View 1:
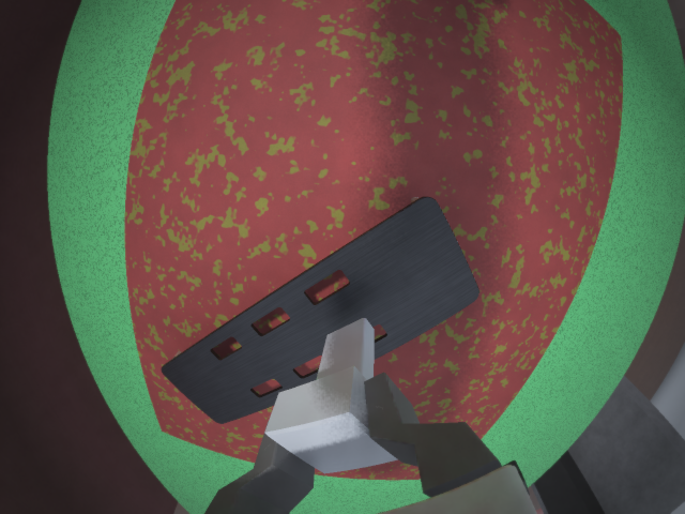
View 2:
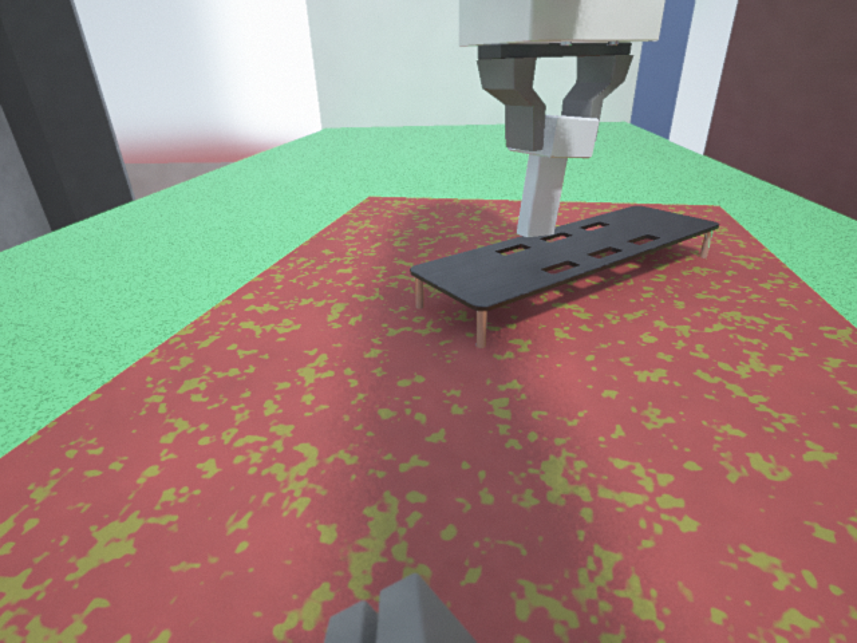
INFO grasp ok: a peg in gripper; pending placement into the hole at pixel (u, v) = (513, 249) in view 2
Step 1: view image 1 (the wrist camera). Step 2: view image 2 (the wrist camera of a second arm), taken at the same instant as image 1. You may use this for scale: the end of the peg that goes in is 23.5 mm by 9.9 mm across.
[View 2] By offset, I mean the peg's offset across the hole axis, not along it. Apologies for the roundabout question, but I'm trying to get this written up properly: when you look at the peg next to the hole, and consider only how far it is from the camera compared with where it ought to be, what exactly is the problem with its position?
It's too close to the camera

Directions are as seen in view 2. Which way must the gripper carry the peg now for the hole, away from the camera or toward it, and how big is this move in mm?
Away from the camera, 12.0 mm.

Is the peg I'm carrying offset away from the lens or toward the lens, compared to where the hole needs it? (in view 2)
It's offset toward the lens.

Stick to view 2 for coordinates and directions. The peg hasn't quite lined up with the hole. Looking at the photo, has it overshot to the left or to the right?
It has overshot to the right.

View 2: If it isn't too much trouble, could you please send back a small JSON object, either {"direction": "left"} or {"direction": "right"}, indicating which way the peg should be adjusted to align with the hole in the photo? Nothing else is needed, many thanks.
{"direction": "left"}

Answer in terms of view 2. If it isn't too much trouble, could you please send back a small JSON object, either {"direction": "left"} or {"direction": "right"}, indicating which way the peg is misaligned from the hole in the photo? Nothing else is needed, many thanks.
{"direction": "right"}

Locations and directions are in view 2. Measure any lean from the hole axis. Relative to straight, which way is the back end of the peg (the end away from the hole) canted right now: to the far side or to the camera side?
Far side

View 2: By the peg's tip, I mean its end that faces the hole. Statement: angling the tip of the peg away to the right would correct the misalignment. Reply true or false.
true

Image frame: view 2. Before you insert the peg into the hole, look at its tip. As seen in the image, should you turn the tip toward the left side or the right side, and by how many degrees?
The right side, 5 degrees
